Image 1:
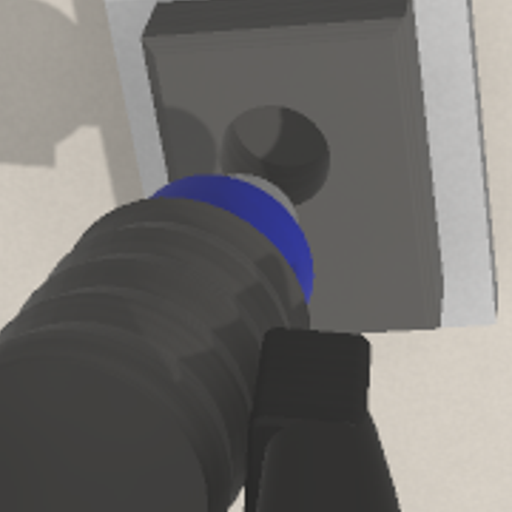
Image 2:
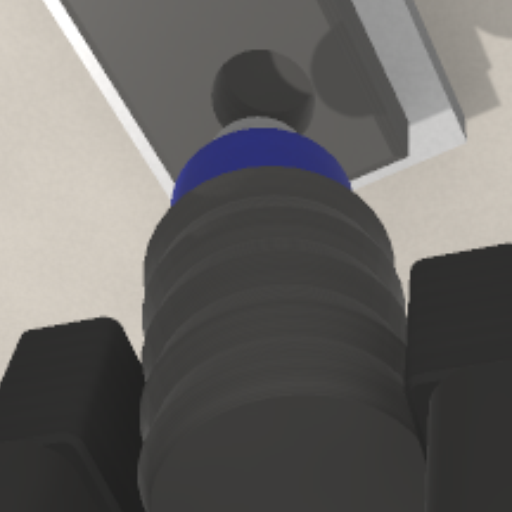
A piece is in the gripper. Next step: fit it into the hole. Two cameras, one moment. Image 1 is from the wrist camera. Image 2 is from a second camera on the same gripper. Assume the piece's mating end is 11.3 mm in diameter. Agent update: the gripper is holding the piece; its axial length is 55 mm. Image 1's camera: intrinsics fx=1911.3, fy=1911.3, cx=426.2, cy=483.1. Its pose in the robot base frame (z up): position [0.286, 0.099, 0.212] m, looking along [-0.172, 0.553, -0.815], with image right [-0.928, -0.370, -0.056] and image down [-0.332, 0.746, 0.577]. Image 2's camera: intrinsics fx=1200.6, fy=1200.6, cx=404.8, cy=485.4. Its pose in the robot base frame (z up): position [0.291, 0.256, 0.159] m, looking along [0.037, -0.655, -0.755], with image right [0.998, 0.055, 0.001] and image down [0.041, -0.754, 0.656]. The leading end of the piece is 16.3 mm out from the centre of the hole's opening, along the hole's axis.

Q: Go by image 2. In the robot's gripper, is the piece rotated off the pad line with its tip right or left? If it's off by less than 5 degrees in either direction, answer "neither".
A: Left
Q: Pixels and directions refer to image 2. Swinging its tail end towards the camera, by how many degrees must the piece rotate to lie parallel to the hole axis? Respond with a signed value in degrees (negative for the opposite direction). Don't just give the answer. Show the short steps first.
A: If it were straight, the piece would be seen about 27° from end-on
It's seen about 28° from end-on
Its tail end leans 28 - 27 = 1° away from the camera, so its tip points towards the camera
Answer: +1
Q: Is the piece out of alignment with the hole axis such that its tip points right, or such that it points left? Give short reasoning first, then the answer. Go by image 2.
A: Tip at [258, 162]
50 mm back along its center line: [292, 467]
If it were straight, that would be at [200, 451]
The difference has a component of 93.8 px right
At about 12.72 px/mm, that's 93.8 / 12.72 = 7.4 mm
Its tail end leans asin(7.4 / 50) = 9° that way, so its tip points left
Answer: Left
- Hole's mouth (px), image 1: [274, 157]
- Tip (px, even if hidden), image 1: [247, 223]
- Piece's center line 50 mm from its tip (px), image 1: [91, 458]
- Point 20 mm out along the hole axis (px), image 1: [250, 243]
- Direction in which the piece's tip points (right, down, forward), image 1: [0.18, -0.50, 0.85]
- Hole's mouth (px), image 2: [263, 100]
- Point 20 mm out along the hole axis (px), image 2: [246, 177]
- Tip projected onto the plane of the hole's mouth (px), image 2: [270, 101]
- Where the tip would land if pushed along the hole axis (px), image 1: [267, 154]
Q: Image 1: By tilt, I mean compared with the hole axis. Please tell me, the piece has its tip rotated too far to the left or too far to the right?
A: Too far to the right.
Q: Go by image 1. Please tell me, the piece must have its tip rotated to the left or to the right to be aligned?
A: To the left.
